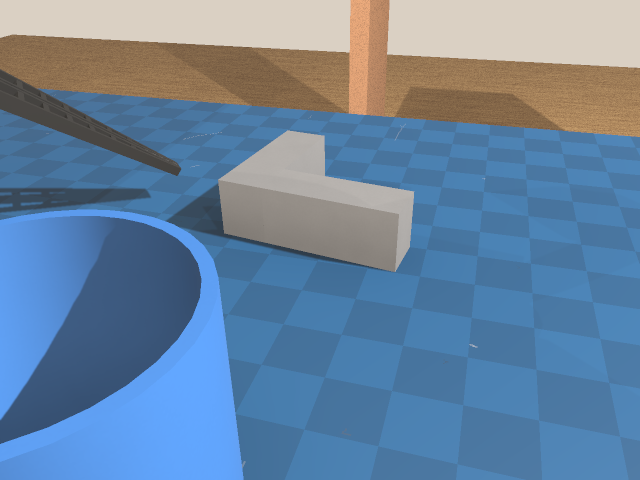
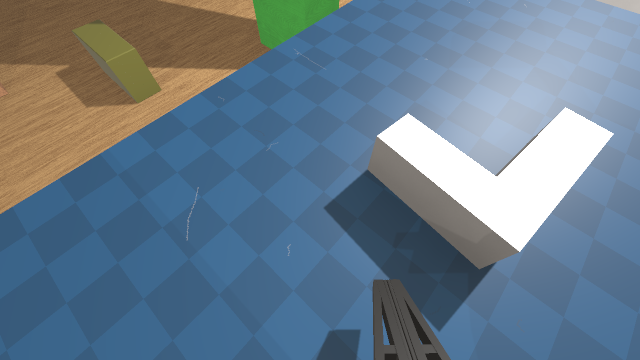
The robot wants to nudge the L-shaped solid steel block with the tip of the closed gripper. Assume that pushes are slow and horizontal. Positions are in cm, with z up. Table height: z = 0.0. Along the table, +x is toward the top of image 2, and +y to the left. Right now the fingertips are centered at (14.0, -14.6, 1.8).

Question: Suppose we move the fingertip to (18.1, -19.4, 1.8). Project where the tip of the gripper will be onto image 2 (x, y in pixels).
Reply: (474, 193)

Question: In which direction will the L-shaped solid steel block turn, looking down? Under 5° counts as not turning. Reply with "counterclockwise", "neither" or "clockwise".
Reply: neither
